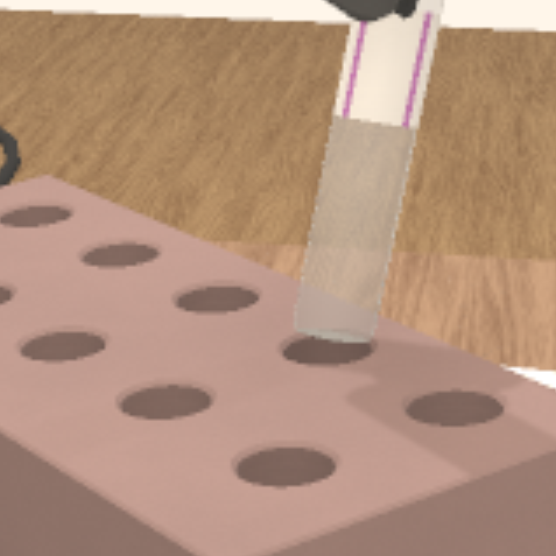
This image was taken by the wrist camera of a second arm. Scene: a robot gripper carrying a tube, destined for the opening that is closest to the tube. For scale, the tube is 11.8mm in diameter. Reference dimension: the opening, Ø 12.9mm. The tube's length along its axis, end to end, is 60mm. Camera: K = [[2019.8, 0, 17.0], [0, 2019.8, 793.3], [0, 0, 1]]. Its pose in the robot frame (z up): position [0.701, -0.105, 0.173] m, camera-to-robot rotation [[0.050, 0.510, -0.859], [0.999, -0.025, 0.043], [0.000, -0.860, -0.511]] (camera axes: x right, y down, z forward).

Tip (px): [331, 335]
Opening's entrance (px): [327, 346]
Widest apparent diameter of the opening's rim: 89 px
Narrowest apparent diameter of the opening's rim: 33 px
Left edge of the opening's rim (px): [282, 348]
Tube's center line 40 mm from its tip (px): [391, 44]
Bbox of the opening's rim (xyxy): [282, 330, 372, 363]
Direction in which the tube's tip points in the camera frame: [-0.15, 0.92, 0.35]
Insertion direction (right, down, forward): [0.09, 0.83, 0.55]
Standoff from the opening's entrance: 1.9 mm
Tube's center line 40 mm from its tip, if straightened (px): [330, 50]
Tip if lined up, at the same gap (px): [327, 334]
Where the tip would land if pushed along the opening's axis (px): [331, 347]
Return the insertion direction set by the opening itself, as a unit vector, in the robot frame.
[-0.05, 0.09, -0.99]
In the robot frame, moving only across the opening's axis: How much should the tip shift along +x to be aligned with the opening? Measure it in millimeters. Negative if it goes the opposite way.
-0.6
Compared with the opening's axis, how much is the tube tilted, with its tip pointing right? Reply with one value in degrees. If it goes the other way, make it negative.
-12
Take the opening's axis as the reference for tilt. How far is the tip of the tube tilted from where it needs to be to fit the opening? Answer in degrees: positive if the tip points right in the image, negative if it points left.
-12°
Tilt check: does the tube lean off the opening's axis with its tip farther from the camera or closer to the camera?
Closer
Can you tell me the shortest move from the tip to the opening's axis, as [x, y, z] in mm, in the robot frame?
[-0.6, -0.5, 0.0]
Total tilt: 19°
